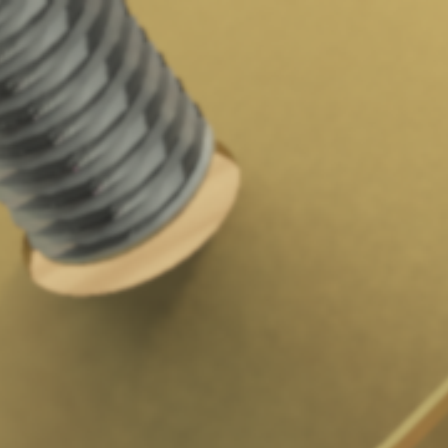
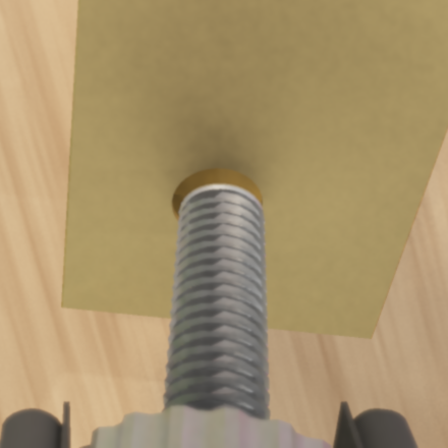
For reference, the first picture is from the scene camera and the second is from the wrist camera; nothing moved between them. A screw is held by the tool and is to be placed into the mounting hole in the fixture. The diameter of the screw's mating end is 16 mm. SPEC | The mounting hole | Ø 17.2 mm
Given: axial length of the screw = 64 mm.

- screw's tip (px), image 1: (125, 190)
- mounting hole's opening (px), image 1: (129, 212)
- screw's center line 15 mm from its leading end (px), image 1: (15, 41)
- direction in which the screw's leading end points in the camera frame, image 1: [0.49, 0.58, 0.65]
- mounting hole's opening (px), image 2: (216, 204)
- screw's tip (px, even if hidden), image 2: (221, 211)
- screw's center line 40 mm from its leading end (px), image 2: (215, 409)
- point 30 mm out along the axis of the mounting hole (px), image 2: (227, 328)
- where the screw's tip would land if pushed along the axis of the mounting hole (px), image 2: (220, 203)
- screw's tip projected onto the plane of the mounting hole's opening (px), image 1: (137, 213)
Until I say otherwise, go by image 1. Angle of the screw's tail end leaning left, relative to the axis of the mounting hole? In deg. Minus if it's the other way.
7
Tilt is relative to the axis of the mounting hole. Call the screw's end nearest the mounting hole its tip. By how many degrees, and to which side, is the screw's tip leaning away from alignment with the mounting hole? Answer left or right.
7 degrees, right
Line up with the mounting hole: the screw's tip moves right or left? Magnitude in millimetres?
left, 0.5 mm
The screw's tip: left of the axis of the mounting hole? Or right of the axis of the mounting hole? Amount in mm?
right, 0.5 mm
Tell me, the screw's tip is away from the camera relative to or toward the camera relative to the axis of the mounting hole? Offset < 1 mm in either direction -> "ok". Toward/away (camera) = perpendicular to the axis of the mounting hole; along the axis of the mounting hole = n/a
ok
